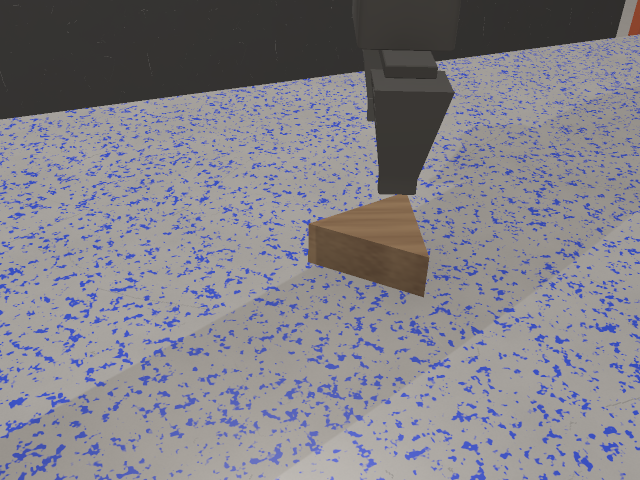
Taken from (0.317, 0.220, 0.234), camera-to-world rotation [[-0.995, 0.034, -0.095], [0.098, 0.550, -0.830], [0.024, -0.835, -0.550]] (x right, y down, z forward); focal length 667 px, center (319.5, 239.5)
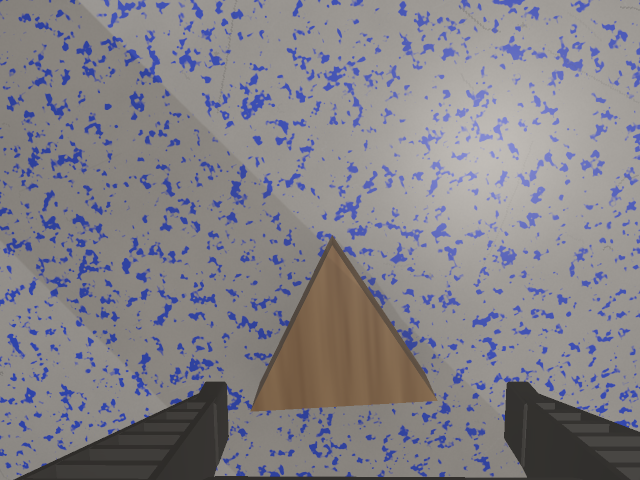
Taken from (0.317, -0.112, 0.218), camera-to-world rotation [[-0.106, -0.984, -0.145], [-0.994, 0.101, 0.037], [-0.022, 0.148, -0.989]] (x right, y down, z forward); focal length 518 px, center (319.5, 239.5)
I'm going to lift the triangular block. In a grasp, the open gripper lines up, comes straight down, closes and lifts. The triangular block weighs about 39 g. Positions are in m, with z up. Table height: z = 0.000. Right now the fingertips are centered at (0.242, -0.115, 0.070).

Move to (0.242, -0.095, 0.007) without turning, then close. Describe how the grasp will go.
A finger hits the triangular block on the way in.

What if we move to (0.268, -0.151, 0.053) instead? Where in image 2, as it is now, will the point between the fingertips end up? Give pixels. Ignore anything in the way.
(464, 300)

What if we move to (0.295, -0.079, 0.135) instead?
(149, 316)
